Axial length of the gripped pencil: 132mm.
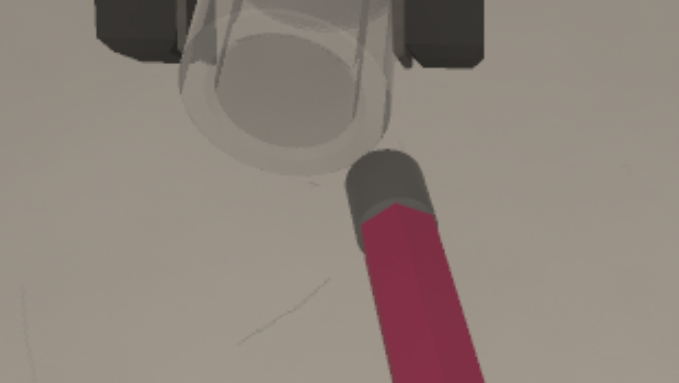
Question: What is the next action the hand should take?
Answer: Tilt the gripped pencil's rear end 10 degrees left and 12 degrees away from the camera, pivoting on its leading end. Shift the gripped pencil 0.0137 m left and 0.0069 m towards the camera. Then guide it straight in.

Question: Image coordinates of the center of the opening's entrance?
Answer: (286, 100)

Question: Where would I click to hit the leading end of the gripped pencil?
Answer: (383, 179)

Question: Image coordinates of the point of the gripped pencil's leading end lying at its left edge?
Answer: (352, 177)

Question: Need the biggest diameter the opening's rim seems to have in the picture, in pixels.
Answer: 146 px

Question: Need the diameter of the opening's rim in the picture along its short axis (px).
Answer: 109 px

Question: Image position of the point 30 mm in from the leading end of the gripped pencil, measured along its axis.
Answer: (421, 323)

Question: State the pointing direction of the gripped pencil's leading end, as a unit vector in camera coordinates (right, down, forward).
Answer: [-0.24, -0.67, 0.70]

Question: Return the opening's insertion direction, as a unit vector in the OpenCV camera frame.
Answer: [-0.02, -0.80, 0.60]

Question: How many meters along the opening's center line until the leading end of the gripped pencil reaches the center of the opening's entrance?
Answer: 0.0041 m

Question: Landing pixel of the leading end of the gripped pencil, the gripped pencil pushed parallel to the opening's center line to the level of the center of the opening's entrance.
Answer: (385, 158)

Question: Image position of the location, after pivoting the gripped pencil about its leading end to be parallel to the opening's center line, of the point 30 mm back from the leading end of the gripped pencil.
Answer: (367, 356)
